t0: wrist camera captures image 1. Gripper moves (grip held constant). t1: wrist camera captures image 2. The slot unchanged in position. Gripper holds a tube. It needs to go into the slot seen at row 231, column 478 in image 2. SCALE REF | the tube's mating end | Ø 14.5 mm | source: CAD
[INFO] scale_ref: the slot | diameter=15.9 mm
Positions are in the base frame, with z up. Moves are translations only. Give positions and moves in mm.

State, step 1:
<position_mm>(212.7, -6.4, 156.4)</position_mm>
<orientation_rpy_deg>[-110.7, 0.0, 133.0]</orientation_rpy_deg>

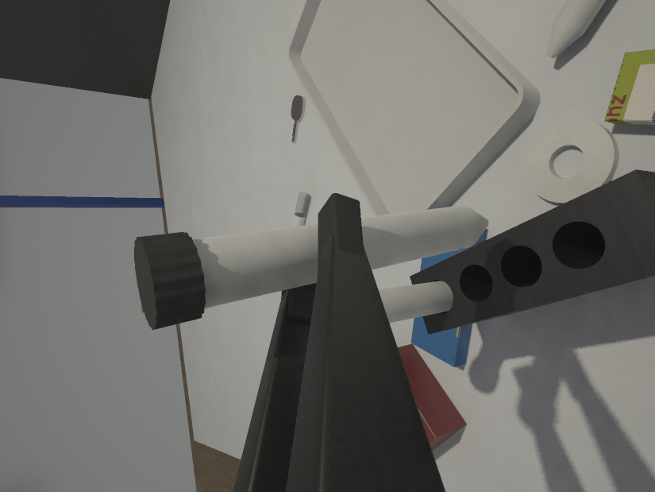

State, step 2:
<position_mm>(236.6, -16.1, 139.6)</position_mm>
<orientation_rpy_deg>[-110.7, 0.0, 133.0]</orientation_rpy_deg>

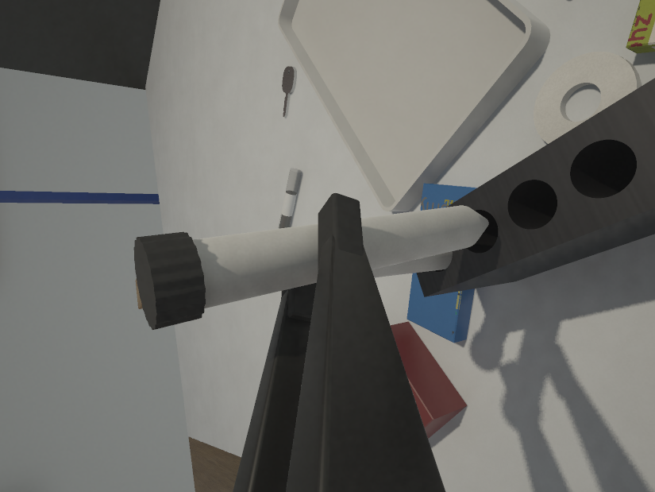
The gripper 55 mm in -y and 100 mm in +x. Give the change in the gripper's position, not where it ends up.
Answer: (100.0, -55.0, 0.0)
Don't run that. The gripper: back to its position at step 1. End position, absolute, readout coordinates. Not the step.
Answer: (212.7, -6.4, 156.4)
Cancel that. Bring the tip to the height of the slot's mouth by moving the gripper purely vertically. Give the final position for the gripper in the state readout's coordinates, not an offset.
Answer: (236.6, -16.1, 138.1)
